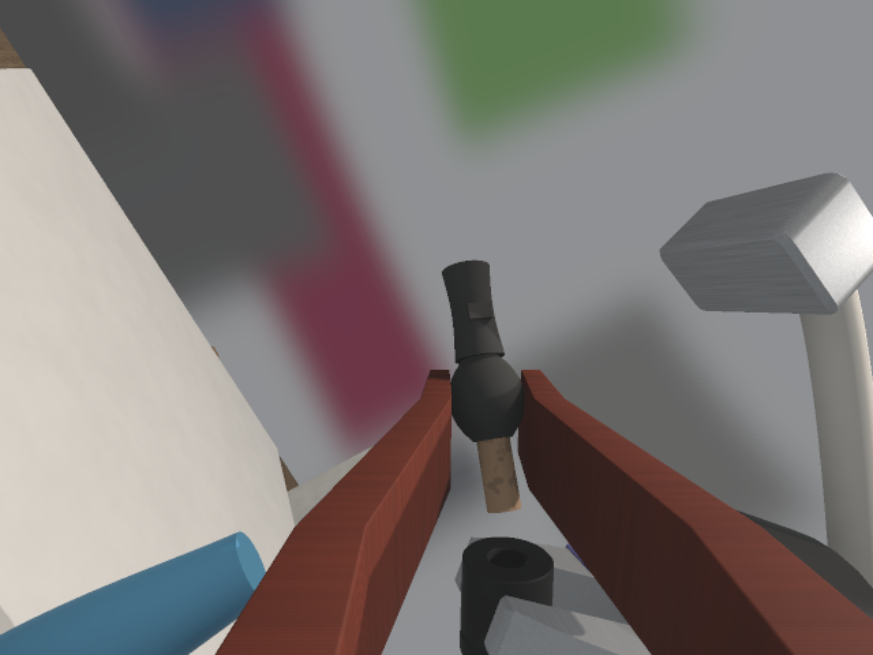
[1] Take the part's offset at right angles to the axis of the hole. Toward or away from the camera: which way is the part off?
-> Toward the camera

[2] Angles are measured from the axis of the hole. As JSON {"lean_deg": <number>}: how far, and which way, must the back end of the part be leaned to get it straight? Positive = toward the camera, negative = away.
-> {"lean_deg": 17}

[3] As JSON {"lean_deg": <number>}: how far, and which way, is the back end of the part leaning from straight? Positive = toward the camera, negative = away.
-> {"lean_deg": -17}

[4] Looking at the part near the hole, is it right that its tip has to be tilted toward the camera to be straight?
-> No

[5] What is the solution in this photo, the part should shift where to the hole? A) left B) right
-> B

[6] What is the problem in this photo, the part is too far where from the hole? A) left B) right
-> A

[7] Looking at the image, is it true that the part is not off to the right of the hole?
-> Yes

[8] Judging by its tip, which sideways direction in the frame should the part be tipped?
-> Left
